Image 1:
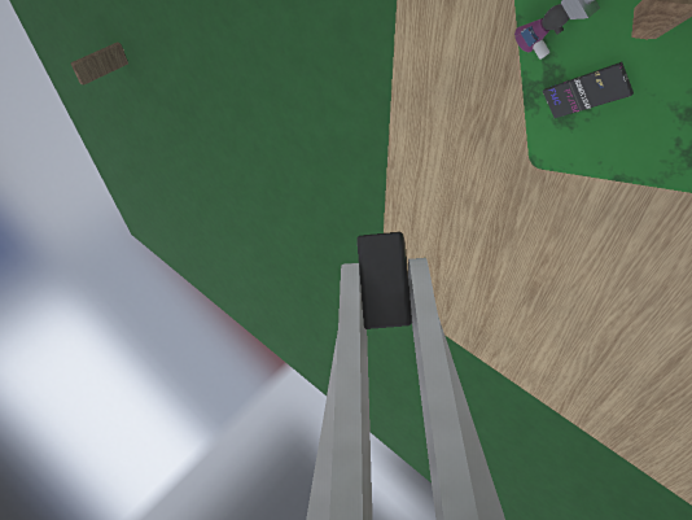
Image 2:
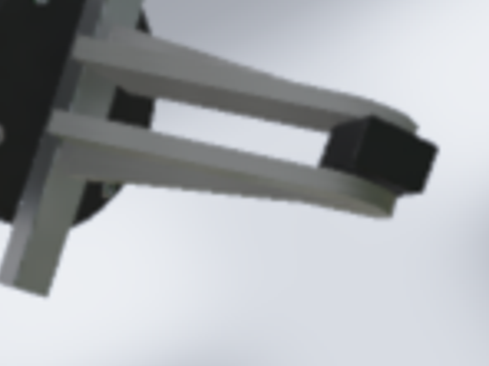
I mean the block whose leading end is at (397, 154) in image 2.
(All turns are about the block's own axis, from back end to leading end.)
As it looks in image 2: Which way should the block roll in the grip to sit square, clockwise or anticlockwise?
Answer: Anticlockwise

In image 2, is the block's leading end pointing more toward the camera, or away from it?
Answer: Toward
